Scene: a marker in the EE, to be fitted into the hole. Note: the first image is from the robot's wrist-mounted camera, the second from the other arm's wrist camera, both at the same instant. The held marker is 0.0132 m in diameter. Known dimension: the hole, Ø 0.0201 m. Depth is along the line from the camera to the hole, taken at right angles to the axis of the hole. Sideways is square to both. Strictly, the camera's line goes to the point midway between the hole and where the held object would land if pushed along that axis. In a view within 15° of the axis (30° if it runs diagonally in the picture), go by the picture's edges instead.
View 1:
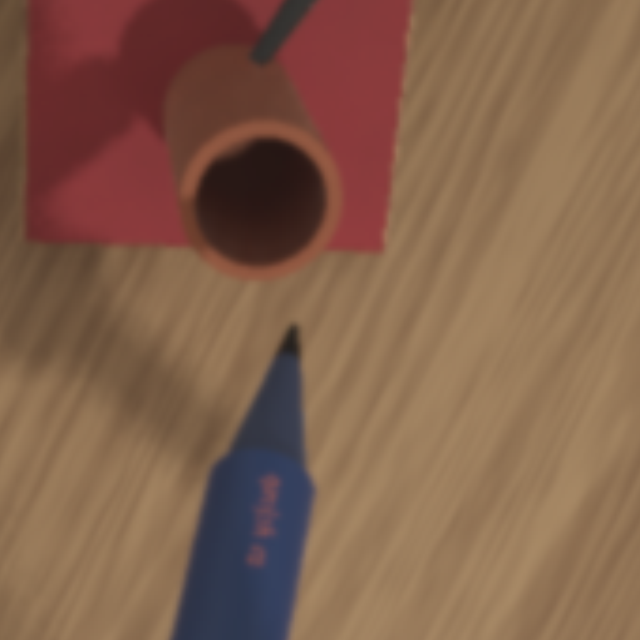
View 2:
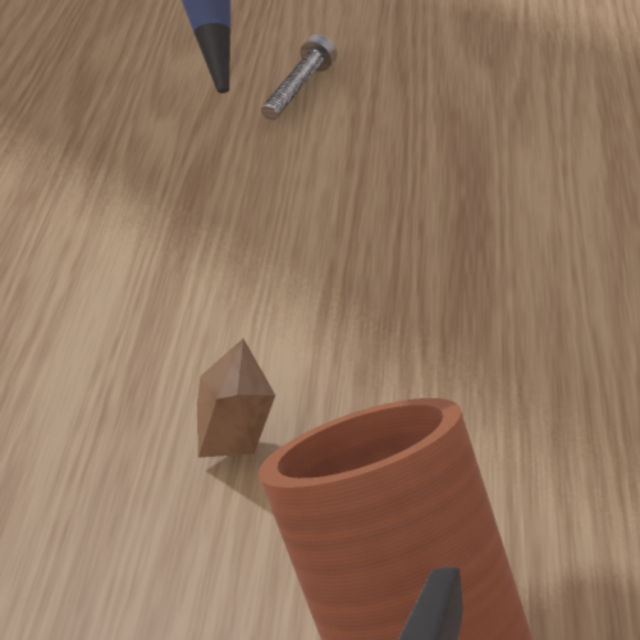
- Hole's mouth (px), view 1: [260, 203]
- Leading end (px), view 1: [294, 327]
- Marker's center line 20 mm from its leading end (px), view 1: [271, 435]
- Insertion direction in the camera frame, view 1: [0.00, -0.47, 0.88]
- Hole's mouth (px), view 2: [361, 439]
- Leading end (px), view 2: [223, 90]
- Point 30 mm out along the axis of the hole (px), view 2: [276, 196]
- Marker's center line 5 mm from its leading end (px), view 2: [215, 49]
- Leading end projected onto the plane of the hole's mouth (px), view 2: [343, 433]
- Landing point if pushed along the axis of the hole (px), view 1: [264, 235]

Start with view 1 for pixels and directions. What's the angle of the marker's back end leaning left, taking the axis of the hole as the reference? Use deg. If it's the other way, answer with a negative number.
20

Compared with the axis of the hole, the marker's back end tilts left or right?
Left

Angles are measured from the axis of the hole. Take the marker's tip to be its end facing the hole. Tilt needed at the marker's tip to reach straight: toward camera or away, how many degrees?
Away, 19°

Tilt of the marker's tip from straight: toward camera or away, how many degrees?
Toward, 19°

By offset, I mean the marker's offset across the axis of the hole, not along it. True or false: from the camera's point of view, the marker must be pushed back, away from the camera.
False

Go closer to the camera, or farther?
Closer.
